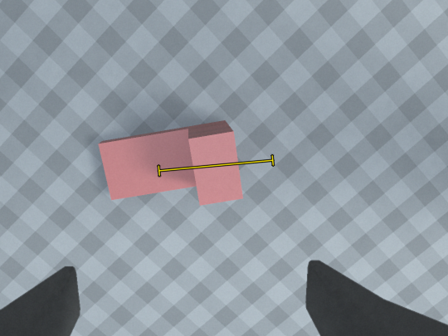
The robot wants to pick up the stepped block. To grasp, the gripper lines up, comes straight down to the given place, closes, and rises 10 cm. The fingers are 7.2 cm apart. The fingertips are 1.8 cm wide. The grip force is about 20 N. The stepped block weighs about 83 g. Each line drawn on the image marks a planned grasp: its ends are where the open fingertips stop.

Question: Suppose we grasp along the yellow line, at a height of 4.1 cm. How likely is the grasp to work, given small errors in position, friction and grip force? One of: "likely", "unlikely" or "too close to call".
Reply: likely
